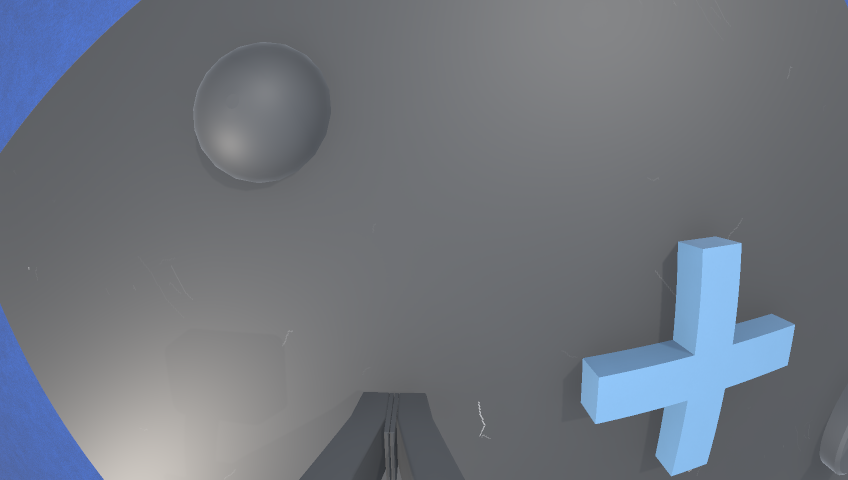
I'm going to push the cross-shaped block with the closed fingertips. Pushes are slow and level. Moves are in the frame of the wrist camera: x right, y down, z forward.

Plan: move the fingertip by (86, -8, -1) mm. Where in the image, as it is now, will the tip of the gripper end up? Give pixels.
(621, 386)

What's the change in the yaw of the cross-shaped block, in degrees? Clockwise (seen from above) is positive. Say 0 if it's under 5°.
0
